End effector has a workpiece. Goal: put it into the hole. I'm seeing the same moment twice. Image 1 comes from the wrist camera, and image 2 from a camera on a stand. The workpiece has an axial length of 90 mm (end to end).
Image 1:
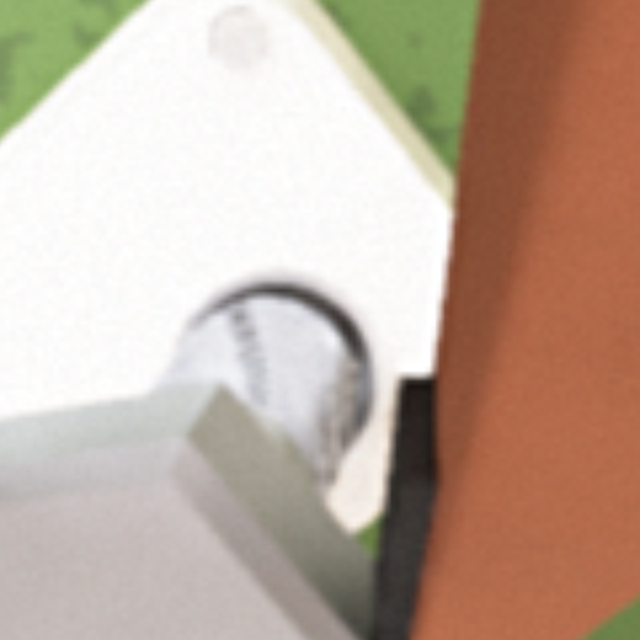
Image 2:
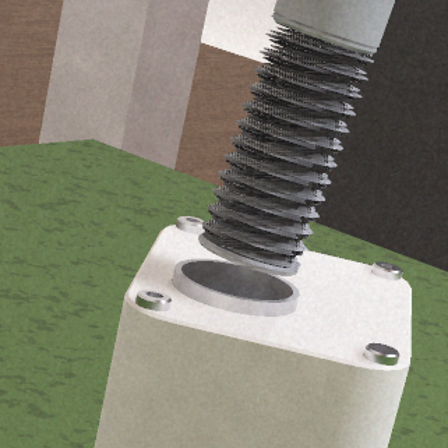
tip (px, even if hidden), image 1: (266, 395)
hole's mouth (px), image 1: (277, 385)
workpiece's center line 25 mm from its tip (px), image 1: (232, 455)
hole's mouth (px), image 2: (237, 280)
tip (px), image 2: (246, 257)
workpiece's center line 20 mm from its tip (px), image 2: (283, 152)
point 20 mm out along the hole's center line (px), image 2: (261, 173)
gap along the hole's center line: 0.004 m
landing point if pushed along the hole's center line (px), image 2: (241, 279)
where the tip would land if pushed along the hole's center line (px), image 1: (265, 385)

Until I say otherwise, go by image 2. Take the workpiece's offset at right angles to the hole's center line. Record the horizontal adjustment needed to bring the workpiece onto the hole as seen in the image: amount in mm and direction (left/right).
1 mm left

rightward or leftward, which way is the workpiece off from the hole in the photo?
rightward

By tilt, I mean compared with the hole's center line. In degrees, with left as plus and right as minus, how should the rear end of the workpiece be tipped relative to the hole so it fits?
+6°

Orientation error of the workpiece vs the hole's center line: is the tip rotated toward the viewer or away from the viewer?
toward

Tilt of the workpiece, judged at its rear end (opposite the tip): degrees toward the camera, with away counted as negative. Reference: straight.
-5°

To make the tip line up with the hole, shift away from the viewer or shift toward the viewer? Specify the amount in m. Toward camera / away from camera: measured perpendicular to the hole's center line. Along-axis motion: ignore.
0.001 m toward

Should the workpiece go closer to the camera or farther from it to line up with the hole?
Closer

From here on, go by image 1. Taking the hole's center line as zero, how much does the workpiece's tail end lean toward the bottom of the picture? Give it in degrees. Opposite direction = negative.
-2

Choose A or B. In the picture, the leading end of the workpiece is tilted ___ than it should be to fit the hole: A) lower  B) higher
A
